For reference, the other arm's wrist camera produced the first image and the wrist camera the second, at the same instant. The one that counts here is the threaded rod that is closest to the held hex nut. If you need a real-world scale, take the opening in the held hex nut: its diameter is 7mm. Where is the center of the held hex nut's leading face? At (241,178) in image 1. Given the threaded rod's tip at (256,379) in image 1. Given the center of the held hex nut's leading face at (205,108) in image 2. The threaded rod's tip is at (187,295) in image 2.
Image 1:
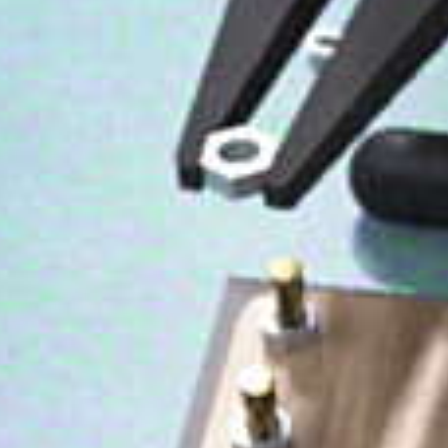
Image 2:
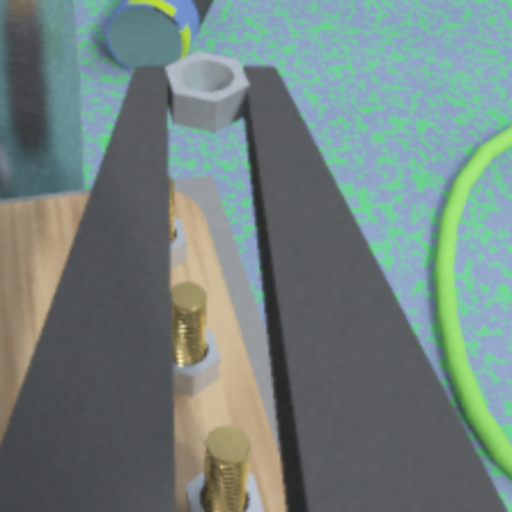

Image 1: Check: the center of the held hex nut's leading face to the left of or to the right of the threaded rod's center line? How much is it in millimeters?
0.5 mm right
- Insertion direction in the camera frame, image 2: [0.00, 0.84, 0.53]
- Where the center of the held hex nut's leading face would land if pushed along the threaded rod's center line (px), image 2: (198,317)

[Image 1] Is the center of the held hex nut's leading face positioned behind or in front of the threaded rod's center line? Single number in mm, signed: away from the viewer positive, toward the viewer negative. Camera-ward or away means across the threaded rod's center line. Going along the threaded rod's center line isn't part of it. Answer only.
4.5
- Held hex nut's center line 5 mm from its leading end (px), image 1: (238,151)
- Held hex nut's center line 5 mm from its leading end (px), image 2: (206,76)
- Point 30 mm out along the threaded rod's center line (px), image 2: (191,139)
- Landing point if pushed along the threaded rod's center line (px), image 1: (258,358)
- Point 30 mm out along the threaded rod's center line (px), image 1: (244,242)
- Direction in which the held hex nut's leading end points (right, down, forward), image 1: [0.06, 0.64, 0.77]

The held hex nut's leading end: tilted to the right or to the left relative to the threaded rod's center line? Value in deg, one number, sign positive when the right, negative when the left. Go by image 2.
0
